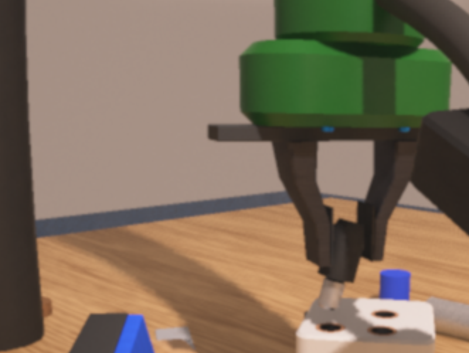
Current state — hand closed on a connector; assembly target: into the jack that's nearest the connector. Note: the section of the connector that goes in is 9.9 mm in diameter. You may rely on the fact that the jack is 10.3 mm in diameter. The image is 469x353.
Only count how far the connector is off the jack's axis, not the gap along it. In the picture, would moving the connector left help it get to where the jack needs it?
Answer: No

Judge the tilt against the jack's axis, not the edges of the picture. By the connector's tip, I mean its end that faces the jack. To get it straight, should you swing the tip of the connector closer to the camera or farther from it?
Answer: farther

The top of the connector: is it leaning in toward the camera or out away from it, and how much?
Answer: Out away from the camera, 9 degrees

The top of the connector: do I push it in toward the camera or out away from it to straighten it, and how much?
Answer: In toward the camera, 9 degrees

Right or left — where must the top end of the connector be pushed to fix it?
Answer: It must be pushed to the left.
